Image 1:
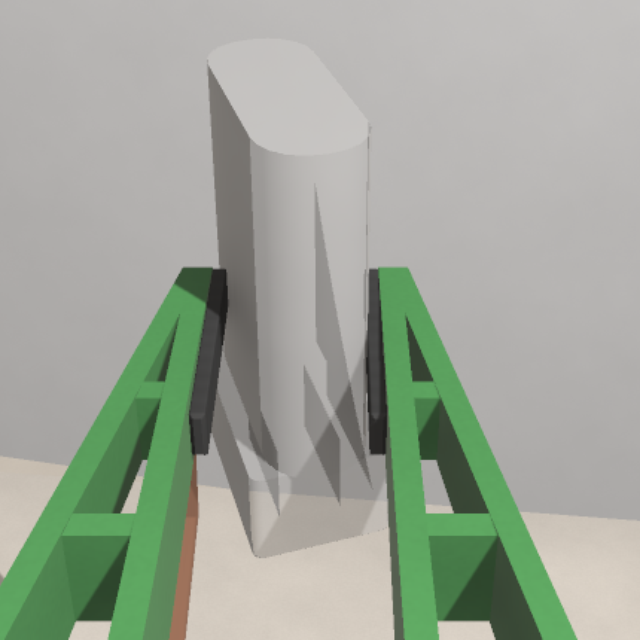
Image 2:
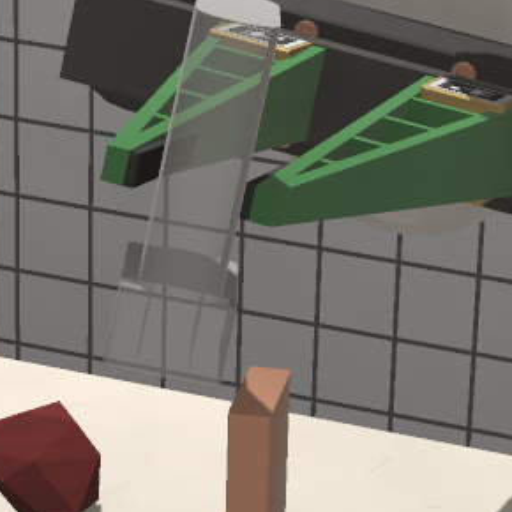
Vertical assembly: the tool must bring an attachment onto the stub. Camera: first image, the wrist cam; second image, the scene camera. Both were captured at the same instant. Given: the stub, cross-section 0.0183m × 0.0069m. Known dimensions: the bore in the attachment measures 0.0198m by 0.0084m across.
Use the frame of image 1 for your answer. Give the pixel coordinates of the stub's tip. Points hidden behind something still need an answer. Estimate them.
[172, 479]

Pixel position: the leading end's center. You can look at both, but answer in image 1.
[292, 469]

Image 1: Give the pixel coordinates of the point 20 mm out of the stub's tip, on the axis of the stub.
[184, 352]

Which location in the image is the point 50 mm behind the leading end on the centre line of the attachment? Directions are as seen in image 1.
[285, 153]

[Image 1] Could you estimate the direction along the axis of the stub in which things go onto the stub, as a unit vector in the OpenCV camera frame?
[-0.13, 0.94, 0.32]

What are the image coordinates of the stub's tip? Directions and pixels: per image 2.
[259, 391]

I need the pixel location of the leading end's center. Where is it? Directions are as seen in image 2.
[164, 352]

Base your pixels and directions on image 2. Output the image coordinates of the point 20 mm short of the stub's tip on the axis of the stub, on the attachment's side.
[263, 277]

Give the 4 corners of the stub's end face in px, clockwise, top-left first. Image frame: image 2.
[250, 366], [291, 370], [270, 417], [227, 413]

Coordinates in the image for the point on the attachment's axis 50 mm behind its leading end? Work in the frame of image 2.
[228, 56]

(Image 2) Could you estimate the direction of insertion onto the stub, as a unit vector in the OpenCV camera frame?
[-0.06, 0.94, 0.34]

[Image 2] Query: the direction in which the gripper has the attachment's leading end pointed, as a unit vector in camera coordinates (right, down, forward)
[-0.23, 0.96, 0.18]

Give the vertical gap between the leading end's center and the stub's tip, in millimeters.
3.9 mm

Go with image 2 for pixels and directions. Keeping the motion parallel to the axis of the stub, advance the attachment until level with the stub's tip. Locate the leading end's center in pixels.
[163, 374]

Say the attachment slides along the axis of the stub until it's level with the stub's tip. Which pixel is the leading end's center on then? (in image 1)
[289, 493]

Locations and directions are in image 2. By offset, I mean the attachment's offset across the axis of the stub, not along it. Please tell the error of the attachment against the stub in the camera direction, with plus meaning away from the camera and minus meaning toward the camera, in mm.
+5.9 mm

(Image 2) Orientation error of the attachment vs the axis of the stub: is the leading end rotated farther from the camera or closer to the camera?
Closer

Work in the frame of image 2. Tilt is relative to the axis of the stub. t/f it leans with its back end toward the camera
false

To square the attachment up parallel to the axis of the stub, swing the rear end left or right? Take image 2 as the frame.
Left

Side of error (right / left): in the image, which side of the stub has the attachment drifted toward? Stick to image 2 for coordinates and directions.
Left

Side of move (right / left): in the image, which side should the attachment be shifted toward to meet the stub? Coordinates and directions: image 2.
Right

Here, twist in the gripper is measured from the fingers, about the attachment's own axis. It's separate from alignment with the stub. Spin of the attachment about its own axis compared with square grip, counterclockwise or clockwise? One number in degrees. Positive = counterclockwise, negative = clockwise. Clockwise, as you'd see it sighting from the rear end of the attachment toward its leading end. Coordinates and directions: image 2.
17.6

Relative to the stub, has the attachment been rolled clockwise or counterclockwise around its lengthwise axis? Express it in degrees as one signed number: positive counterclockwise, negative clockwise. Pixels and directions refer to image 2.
10.5

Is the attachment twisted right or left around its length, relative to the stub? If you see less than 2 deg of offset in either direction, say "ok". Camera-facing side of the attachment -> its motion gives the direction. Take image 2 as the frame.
Right

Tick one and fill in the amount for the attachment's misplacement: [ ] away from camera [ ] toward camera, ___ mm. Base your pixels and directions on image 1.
Toward camera, 0.7 mm

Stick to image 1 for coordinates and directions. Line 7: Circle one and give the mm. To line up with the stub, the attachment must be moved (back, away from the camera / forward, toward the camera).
Back, away from the camera, 0.7 mm
